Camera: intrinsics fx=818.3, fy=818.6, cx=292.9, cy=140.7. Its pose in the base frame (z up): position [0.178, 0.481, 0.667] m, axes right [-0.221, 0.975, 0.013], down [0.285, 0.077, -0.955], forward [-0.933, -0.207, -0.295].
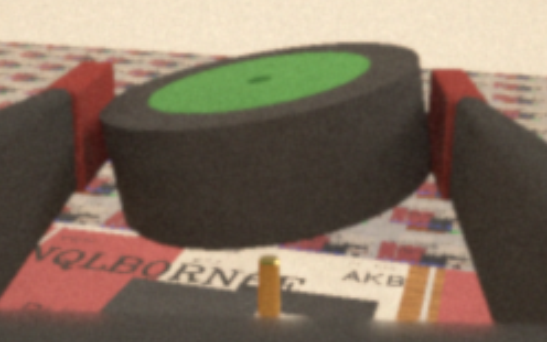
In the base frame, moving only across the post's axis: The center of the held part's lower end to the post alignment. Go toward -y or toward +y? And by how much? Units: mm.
-y, 1.4 mm
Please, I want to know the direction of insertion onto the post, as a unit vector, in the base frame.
[0.00, 0.00, -1.00]
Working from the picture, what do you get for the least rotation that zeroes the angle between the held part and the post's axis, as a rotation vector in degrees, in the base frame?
[-10, -2, 0]
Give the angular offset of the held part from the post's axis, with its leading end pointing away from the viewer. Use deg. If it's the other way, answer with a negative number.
-1
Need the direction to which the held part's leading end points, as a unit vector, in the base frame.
[-0.03, 0.18, -0.98]
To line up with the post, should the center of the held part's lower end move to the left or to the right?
Left
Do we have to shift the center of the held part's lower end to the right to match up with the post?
No
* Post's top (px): (269, 258)
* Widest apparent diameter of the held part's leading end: 313 px
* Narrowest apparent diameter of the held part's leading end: 105 px
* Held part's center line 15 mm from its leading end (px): (263, 102)
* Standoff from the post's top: 13.8 mm
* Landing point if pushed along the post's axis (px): (277, 257)
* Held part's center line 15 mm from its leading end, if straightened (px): (279, 101)
